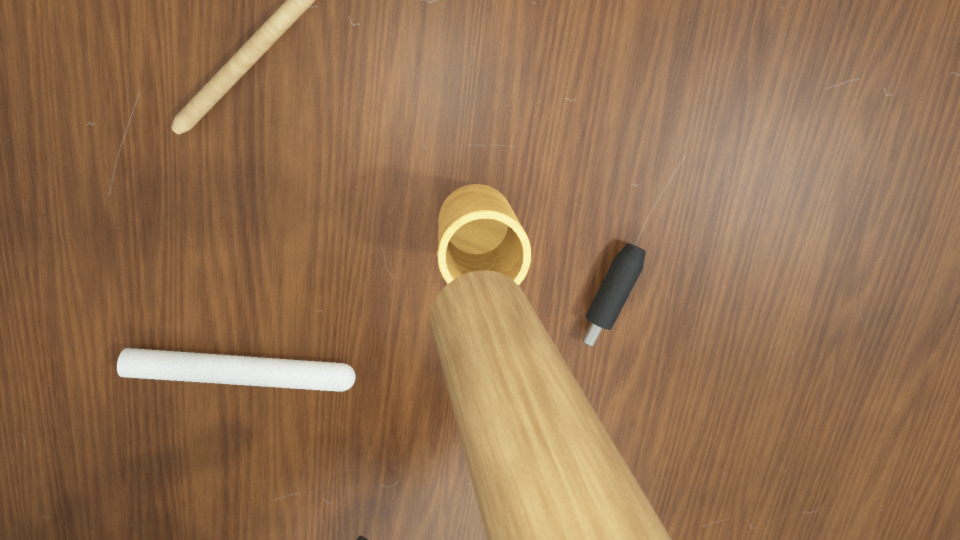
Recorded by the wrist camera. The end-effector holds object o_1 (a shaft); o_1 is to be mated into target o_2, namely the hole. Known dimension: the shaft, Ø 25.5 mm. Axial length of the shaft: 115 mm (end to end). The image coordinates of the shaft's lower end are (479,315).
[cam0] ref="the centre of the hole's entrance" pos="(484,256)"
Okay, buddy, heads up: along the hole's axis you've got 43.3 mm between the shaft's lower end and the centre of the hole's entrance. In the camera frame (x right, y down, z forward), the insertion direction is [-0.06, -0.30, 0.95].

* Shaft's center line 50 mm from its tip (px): (535,448)
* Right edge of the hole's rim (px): (523,248)
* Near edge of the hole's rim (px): (477,219)
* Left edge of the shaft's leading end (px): (431,328)
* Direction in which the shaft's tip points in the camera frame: [-0.20, -0.41, 0.89]
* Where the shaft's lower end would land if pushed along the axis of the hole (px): (471,265)
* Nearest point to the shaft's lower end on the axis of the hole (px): (496,304)
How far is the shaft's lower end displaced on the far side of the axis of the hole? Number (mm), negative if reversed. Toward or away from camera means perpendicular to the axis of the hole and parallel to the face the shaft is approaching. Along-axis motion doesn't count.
2.0
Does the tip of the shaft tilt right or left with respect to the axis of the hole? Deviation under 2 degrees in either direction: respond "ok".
Left
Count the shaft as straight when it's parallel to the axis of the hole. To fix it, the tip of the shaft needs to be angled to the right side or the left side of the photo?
It needs to be angled to the right side.
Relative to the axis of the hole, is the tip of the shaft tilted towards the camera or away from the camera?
Towards
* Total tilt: 11 degrees
